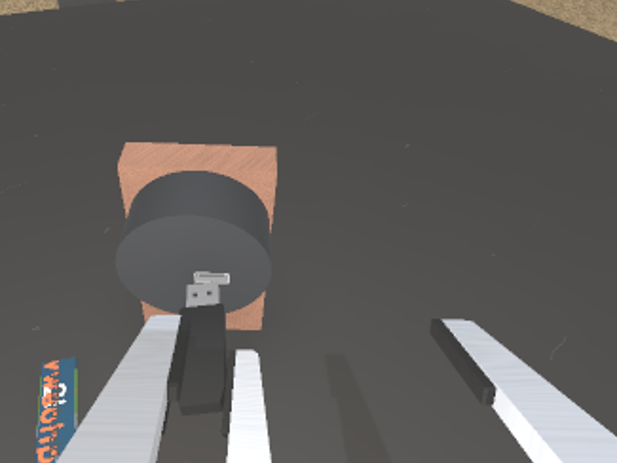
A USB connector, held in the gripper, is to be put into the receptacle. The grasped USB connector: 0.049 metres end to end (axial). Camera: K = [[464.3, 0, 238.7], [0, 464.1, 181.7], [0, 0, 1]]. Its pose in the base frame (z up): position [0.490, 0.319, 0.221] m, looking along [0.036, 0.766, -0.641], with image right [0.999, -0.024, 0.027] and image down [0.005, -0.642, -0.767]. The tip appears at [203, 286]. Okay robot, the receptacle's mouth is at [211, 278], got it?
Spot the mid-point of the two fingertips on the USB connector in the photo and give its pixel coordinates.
[203, 351]

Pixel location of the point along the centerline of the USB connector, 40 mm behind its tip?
[201, 381]

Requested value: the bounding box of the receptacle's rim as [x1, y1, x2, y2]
[195, 273, 227, 282]

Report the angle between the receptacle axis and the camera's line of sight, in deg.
52°

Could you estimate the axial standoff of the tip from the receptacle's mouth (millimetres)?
2.1 mm

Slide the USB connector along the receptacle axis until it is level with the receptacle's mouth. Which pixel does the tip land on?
[203, 282]

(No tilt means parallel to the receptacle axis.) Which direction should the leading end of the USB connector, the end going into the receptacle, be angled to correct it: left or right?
right

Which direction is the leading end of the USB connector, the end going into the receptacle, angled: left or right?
left

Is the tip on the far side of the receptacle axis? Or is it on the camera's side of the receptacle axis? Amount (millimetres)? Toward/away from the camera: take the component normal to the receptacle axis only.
Far side, 3.1 mm

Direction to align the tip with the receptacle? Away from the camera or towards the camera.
Towards

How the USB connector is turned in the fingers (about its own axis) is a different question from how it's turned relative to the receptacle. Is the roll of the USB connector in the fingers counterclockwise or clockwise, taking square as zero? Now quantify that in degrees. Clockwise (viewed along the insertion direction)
0°

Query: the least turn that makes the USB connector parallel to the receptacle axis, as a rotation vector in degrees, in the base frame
[4, 0, -4]

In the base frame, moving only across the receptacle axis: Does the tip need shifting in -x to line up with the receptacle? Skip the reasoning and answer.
No

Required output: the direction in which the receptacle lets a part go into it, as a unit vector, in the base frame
[0.05, 1.00, 0.00]

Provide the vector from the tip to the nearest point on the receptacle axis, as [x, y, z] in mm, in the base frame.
[3.2, -0.2, 2.8]

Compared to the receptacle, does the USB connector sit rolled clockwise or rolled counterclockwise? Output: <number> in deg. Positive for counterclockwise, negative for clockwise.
7

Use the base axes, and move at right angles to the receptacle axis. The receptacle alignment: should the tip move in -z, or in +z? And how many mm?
+z, 2.8 mm

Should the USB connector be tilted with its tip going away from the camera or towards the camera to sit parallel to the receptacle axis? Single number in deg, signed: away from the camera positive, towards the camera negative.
-5

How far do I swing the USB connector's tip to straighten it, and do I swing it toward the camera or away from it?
5°, toward the camera
